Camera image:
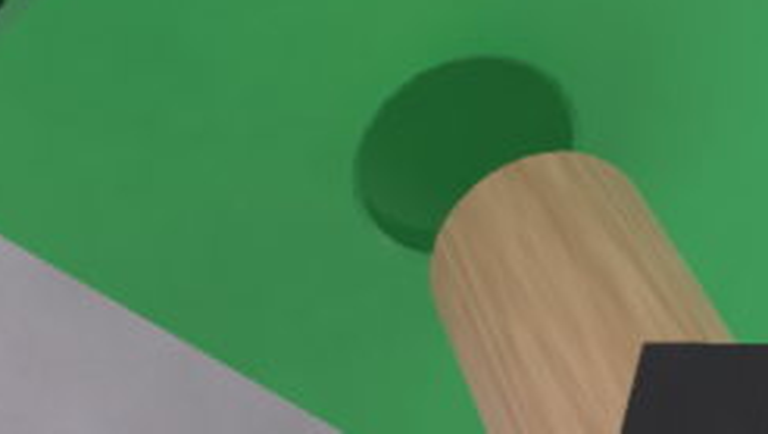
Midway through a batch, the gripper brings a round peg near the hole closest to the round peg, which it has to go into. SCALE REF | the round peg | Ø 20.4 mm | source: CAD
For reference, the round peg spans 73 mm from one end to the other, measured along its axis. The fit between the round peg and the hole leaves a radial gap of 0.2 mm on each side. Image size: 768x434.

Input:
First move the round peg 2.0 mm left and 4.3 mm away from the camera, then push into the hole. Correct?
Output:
Not yet. That move goes the wrong way. Shift the round peg 2.0 mm left and 4.3 mm towards the camera. Then push it straight in.
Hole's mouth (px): (469, 161)
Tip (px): (542, 254)
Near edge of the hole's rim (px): (426, 76)
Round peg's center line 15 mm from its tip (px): (589, 345)
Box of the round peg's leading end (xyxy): [430, 152, 648, 355]
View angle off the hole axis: 31°
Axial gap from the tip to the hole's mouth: 13.4 mm
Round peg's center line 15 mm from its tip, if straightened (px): (589, 345)
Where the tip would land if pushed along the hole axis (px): (505, 184)
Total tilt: 0°
